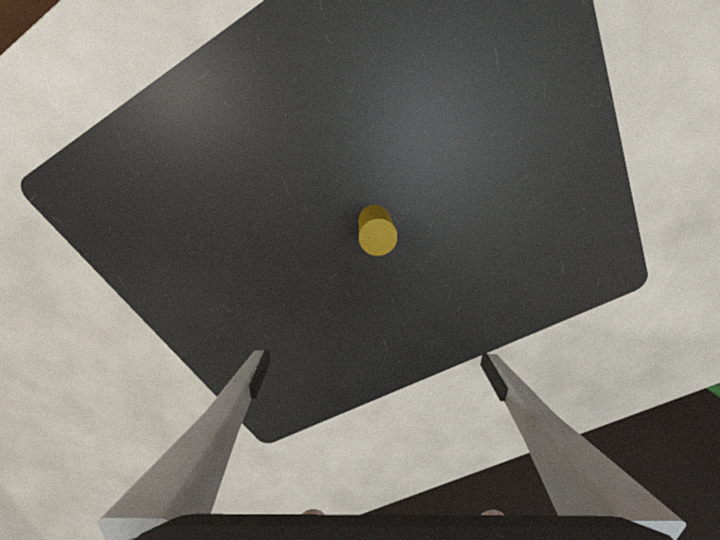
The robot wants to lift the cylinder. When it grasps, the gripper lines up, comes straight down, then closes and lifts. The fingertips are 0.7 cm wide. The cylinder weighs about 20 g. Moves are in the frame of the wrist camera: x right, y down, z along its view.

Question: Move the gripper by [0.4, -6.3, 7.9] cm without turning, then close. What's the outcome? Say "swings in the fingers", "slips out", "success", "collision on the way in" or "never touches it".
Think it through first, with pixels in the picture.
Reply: Open fingertips: [309, 232] and [442, 235]
Their height above the table: 2.8 cm
Way in: clear.
The fingers overlap it by 1.9 cm from their tips.
Width at the pads: 2.3 cm
Once gripped, the pads press on it head-on.
Weight: about 20 g
Center of mass: [376, 228], 0.3 cm horizontally from the middle of where it's gripped
The pads can hold that.
Answer: success
